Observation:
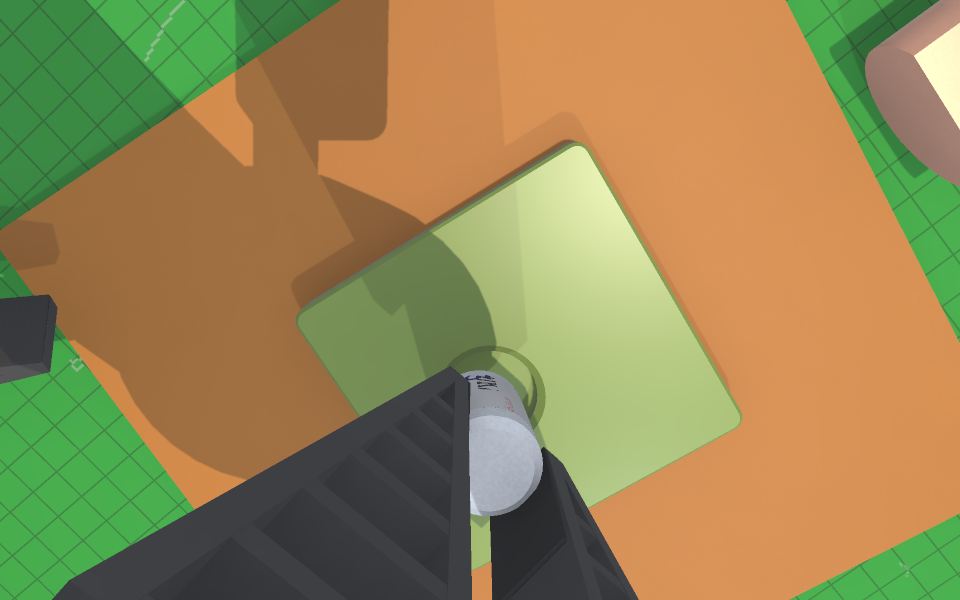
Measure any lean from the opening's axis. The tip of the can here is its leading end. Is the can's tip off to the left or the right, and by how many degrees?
The left, 6°
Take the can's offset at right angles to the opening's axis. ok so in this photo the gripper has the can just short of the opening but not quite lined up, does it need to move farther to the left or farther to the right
farther to the right
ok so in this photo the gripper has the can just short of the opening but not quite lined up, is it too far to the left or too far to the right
too far to the left
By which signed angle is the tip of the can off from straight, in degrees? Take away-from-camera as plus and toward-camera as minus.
+2°
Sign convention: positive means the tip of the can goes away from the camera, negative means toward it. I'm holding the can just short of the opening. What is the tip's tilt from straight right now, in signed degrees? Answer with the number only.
2
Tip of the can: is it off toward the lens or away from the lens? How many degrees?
Away from the lens, 2°
